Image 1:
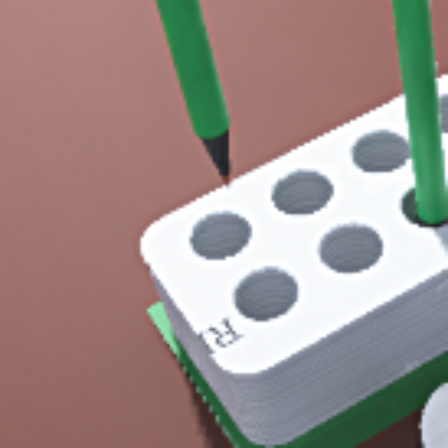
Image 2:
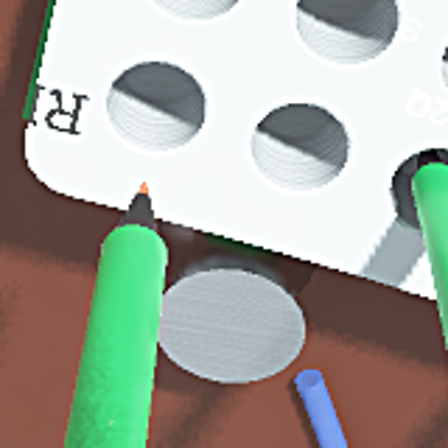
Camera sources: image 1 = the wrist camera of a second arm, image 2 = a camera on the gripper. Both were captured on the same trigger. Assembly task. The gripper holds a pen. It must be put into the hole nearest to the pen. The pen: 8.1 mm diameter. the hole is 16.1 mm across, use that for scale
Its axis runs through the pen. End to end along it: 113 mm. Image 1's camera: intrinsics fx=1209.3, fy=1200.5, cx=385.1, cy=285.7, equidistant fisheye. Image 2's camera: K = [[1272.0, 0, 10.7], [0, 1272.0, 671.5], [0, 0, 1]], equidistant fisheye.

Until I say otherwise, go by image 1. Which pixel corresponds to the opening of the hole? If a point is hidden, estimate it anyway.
(265, 293)
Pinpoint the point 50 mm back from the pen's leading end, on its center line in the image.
(179, 9)
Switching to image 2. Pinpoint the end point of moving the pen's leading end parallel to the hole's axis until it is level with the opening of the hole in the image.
(158, 89)
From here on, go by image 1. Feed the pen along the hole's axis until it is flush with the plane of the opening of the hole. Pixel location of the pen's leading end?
(257, 285)
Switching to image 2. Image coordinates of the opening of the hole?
(156, 108)
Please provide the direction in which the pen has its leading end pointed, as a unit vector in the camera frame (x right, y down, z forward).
[0.15, -0.75, 0.64]
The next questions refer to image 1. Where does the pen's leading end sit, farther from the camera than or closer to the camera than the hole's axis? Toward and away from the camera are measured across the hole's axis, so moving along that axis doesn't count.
Farther
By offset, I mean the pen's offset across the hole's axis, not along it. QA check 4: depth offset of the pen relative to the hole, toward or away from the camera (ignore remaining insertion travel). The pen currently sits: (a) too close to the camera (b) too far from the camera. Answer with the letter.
b
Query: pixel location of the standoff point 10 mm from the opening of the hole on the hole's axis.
(258, 266)
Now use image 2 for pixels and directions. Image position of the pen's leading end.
(144, 184)
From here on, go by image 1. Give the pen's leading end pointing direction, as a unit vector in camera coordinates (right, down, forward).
[0.10, 0.63, 0.77]
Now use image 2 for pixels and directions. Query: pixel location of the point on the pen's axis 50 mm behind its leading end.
(112, 399)
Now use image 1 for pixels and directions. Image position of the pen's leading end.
(229, 188)
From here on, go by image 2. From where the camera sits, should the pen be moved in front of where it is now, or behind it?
behind
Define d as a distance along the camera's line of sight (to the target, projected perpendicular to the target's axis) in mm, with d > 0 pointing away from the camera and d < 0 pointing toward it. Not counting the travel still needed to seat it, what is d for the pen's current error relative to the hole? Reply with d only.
-3
